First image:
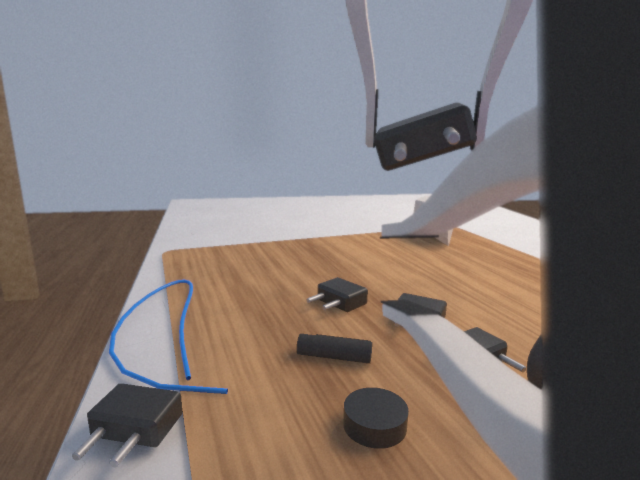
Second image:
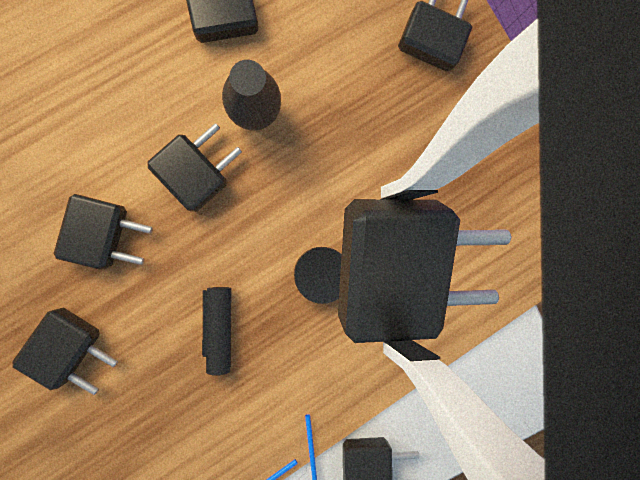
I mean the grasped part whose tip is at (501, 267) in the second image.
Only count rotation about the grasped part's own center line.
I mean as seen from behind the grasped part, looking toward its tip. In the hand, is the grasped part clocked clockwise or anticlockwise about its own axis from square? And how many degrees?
clockwise, 20°
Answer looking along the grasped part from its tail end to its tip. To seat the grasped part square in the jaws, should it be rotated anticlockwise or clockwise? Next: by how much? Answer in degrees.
anticlockwise, 20°
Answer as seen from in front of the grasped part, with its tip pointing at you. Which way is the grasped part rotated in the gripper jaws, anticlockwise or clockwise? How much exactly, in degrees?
anticlockwise, 20°
